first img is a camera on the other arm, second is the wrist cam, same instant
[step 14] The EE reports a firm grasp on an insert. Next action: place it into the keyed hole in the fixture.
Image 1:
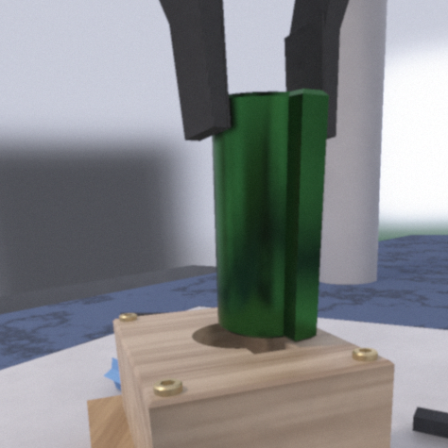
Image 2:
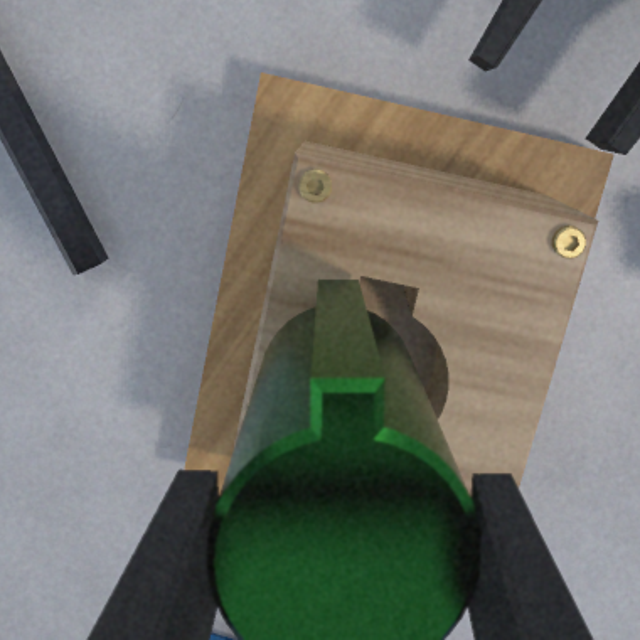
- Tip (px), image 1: (265, 322)
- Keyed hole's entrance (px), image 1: (246, 332)
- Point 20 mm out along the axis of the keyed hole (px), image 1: (243, 273)
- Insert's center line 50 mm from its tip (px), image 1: (266, 163)
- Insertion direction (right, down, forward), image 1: [0.04, 0.96, 0.27]
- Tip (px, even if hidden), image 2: (336, 377)
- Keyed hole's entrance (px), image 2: (365, 383)
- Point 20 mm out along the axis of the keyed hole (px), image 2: (368, 427)
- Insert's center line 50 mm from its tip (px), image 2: (342, 490)
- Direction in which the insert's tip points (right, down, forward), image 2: [-0.05, -0.11, 0.99]
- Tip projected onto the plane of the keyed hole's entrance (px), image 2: (337, 371)
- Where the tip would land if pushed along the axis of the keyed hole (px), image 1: (265, 331)

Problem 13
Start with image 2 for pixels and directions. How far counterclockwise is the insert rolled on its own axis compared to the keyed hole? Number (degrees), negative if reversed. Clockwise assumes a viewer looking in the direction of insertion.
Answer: 12

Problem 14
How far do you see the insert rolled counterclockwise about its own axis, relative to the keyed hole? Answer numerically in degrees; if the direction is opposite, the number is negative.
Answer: 12

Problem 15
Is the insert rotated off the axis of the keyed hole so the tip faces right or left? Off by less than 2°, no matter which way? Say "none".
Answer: none

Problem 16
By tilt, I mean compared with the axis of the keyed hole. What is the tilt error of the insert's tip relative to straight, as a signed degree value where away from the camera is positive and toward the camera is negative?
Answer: +5°

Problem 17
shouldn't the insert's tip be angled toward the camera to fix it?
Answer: yes

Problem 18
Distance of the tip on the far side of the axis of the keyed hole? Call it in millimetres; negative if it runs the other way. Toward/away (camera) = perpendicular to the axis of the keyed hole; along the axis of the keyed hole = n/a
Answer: -3.0

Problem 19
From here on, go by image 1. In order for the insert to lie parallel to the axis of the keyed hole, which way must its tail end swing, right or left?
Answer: Left

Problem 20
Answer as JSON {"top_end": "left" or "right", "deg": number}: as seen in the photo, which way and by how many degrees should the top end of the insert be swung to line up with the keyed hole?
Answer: {"top_end": "left", "deg": 2}
